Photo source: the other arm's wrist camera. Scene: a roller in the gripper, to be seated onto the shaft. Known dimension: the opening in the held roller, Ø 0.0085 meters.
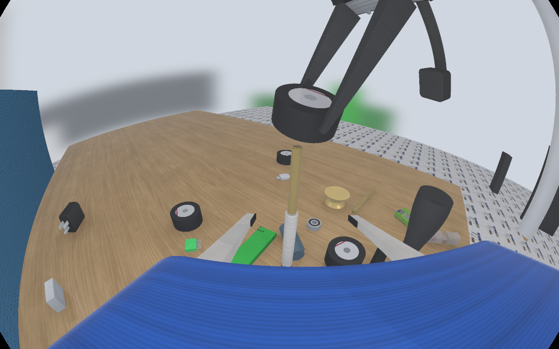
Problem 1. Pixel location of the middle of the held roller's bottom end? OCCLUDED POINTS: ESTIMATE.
(303, 123)
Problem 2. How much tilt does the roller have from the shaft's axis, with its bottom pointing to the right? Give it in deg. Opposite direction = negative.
-8
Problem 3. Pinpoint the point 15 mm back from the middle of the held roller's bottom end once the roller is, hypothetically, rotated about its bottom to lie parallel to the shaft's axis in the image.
(305, 102)
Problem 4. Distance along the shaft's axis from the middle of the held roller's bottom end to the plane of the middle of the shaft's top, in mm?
17.2 mm
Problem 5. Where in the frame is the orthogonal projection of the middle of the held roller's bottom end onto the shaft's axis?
(298, 123)
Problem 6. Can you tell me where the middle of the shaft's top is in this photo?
(297, 146)
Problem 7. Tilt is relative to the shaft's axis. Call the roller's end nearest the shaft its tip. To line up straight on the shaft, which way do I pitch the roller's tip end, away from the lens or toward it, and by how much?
Toward the lens, 19°
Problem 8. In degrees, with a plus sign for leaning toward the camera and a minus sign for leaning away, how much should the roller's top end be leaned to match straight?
-19°
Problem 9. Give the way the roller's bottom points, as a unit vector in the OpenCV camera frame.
[-0.14, 0.67, 0.73]
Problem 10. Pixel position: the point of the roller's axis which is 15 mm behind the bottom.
(308, 104)
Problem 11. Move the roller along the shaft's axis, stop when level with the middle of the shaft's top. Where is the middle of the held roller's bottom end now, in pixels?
(302, 146)
